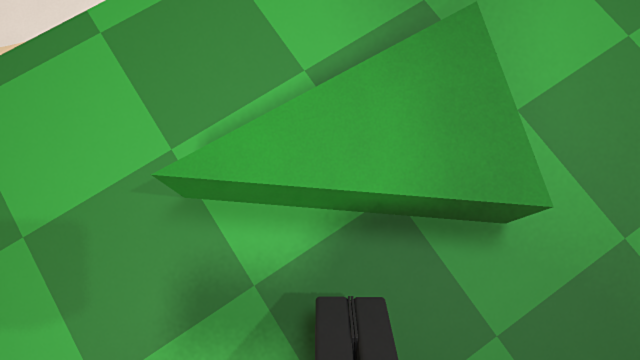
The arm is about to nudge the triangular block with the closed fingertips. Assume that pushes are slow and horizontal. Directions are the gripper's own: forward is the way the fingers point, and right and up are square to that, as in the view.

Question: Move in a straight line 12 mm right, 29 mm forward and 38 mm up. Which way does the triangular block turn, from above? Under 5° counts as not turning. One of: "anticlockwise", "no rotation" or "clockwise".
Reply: no rotation
